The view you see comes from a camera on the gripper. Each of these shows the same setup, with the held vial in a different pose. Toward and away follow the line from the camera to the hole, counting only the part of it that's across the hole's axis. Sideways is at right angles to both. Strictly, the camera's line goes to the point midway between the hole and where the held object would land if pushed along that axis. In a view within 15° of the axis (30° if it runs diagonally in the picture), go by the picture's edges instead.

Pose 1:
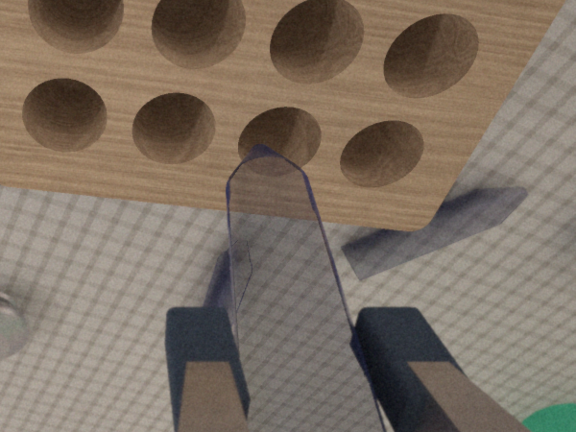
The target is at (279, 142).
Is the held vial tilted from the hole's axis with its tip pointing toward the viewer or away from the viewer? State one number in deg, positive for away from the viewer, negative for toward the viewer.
5
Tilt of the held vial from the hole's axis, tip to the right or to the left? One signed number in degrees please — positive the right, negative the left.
7
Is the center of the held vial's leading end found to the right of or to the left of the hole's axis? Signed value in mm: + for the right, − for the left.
-5.1
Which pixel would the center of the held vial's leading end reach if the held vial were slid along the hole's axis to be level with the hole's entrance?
(255, 140)

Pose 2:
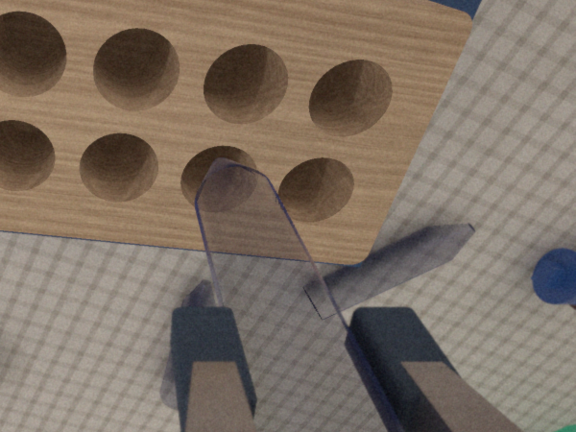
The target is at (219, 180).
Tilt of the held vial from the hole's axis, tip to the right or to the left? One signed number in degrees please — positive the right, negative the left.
2
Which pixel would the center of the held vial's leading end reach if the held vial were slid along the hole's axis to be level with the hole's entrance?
(215, 152)

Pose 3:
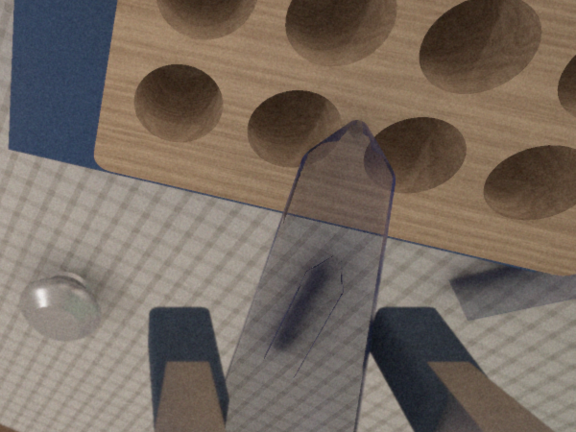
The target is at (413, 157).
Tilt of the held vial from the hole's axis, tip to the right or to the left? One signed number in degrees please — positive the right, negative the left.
21
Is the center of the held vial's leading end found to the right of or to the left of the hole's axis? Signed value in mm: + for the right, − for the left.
-7.5
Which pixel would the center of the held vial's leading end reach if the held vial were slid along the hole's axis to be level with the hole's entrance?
(356, 125)

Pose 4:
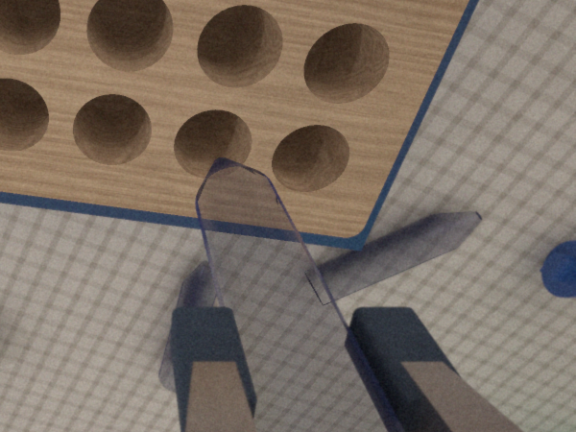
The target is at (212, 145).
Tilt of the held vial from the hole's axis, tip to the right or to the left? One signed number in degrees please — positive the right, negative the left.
0
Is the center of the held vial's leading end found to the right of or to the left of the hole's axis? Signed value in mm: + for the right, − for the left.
0.3
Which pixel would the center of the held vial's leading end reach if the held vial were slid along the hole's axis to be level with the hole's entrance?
(214, 145)

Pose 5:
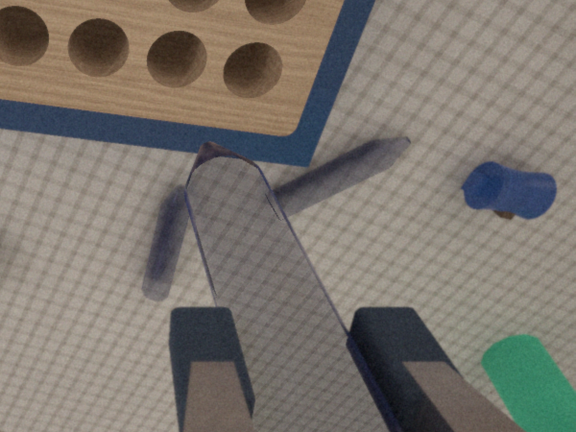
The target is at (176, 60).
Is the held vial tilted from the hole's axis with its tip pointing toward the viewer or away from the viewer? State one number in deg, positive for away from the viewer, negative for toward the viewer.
-3
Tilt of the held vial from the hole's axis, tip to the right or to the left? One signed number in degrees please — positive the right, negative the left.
-1
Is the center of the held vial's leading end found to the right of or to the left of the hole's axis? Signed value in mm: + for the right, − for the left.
-0.9
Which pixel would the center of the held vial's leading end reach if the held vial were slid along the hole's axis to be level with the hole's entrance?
(176, 65)

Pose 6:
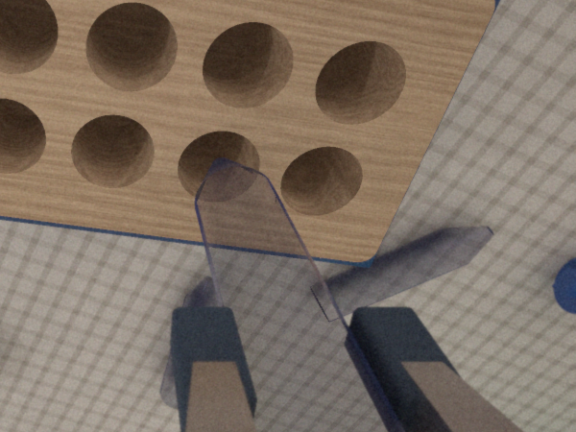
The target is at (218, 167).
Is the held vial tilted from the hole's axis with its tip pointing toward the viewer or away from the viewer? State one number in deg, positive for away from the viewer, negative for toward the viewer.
0
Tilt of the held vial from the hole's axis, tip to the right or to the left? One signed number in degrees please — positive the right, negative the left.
0
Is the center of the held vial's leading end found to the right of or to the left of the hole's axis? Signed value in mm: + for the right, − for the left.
0.8
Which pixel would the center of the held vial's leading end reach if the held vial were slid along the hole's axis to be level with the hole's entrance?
(219, 160)

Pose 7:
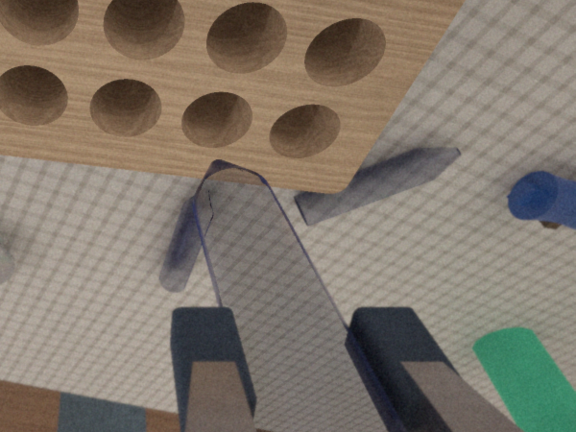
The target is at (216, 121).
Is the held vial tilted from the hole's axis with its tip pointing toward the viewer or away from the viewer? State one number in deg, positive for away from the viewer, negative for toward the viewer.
13
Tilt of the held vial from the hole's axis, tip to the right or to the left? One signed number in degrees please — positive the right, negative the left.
-5
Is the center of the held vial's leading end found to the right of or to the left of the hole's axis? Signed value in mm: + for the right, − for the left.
-2.6
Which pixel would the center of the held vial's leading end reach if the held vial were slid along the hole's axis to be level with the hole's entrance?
(204, 107)

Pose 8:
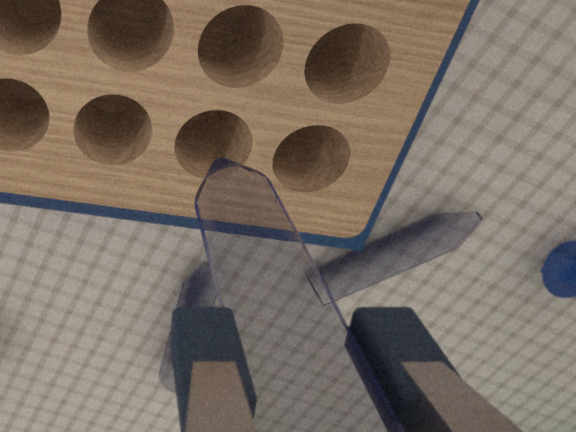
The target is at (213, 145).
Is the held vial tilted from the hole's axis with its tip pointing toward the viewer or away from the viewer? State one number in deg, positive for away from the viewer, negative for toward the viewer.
0
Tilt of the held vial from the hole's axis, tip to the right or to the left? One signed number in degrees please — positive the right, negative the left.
0
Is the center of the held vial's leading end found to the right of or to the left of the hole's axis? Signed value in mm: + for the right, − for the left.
0.0
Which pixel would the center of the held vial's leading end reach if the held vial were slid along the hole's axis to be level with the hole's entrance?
(213, 145)
